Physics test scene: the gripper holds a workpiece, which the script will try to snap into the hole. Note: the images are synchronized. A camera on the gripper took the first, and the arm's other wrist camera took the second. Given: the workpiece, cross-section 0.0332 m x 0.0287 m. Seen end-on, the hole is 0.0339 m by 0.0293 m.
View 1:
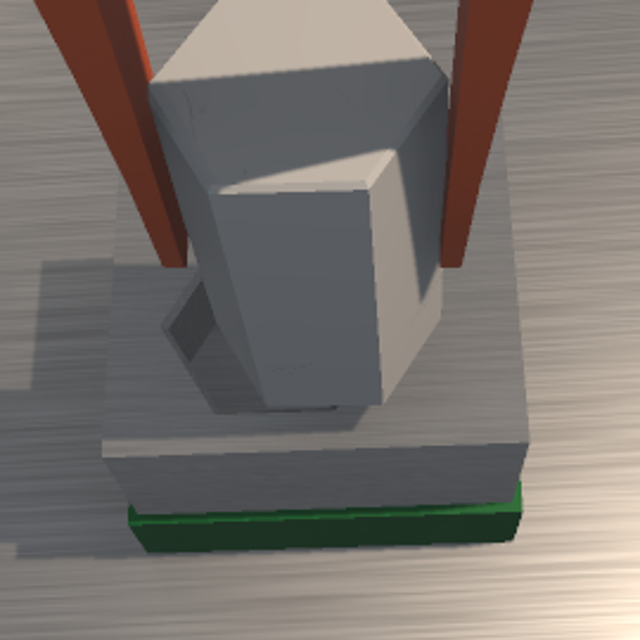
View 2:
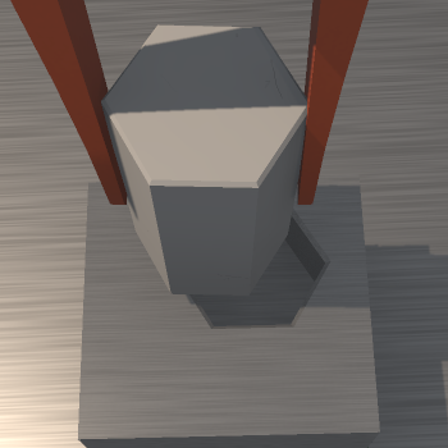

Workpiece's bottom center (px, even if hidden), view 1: [328, 322]
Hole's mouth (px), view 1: [275, 321]
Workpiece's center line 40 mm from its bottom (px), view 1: [298, 117]
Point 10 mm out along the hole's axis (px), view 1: [268, 284]
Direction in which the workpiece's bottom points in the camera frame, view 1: [0.07, 0.37, 0.93]
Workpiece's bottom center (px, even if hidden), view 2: [211, 234]
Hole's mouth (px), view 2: [250, 263]
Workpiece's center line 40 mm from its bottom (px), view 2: [207, 122]
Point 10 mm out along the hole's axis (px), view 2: [251, 241]
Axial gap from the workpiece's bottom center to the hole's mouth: 5.9 mm
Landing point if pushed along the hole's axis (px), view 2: [212, 247]
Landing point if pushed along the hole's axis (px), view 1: [330, 343]
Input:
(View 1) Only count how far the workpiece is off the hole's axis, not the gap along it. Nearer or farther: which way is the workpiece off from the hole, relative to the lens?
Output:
Nearer
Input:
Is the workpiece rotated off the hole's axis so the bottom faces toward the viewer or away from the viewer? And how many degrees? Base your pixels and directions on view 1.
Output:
Toward, 2.9°
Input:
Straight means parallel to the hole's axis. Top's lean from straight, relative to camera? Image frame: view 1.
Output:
2.9° away from the camera.
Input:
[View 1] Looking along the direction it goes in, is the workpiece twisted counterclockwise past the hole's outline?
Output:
No.
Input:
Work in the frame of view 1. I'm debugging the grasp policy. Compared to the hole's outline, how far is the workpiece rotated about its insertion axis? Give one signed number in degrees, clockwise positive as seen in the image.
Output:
2.3°
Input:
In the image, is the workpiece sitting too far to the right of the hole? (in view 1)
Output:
Yes
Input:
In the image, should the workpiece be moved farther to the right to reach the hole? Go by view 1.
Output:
No
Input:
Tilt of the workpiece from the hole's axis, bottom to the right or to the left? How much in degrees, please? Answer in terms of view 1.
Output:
Right, 1.1°
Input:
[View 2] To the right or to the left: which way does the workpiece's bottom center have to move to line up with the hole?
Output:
Right
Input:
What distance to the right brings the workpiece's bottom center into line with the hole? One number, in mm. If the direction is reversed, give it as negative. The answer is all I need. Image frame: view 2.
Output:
8.4
